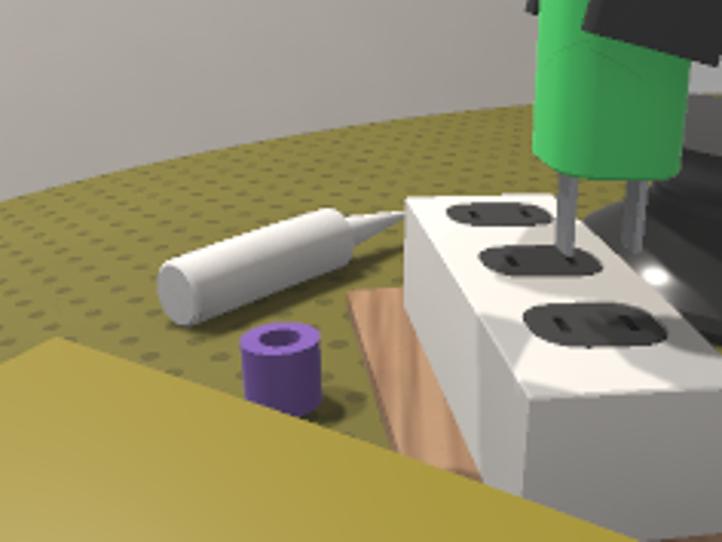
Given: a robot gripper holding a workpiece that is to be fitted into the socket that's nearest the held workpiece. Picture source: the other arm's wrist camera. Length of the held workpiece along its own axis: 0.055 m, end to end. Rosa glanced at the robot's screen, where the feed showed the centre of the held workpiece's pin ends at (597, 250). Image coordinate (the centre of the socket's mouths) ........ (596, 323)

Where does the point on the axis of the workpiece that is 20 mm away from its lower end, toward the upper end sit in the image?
(606, 142)

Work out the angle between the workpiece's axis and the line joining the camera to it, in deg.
71 degrees

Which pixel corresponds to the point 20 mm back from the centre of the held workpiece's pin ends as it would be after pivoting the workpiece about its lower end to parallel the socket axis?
(609, 142)

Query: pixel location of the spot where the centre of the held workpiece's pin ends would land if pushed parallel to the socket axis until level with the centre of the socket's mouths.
(590, 311)

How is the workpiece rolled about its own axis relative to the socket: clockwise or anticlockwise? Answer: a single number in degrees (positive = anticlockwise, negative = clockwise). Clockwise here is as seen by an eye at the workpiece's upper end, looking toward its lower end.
0

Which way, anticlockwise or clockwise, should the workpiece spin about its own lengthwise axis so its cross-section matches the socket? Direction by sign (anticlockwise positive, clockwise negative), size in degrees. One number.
0

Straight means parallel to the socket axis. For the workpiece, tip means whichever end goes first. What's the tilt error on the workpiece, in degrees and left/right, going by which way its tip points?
2° right

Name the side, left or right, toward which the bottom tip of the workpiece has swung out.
right

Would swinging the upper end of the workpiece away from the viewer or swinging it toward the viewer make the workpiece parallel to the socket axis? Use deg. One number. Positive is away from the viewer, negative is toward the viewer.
1

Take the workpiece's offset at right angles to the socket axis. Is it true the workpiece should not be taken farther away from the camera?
Yes

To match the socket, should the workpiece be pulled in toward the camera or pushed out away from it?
Pulled in
